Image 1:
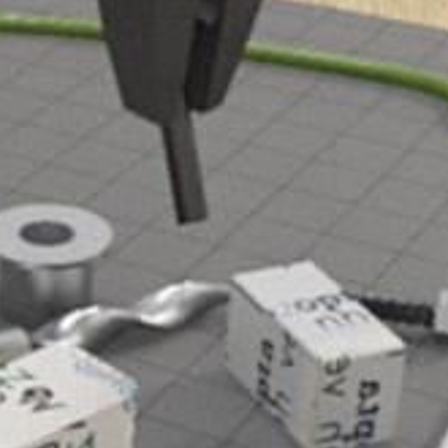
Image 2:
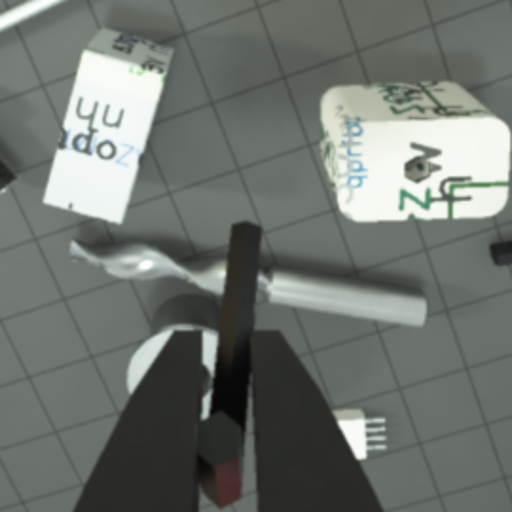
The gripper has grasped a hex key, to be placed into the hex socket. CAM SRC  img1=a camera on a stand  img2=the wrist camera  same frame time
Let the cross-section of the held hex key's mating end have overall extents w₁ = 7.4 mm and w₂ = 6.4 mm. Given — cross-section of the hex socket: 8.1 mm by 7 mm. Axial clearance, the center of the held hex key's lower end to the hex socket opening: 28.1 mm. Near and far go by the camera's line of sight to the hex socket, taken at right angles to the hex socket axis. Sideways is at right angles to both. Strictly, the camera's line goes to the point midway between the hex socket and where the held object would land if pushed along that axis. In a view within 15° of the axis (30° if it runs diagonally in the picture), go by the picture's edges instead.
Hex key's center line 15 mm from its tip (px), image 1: x=181, y=156
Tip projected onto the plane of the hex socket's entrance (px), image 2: x=242, y=171
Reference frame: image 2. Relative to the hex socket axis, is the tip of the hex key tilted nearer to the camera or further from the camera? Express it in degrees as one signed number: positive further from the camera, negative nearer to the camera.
-23
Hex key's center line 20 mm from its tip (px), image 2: x=237, y=320
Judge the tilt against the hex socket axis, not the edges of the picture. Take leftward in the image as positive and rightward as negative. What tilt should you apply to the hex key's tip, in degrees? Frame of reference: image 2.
16°
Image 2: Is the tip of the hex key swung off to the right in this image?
Yes.
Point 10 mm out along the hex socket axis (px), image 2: x=429, y=187
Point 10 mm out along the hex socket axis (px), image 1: x=38, y=355
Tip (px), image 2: x=246, y=228
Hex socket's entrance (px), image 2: x=417, y=169
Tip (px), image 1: x=193, y=222
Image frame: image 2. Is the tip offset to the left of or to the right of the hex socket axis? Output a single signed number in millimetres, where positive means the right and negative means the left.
-42
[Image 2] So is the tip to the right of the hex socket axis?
No
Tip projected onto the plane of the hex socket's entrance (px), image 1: x=185, y=331
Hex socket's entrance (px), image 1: x=37, y=394
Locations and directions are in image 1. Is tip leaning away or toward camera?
toward
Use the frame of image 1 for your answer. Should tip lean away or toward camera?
away
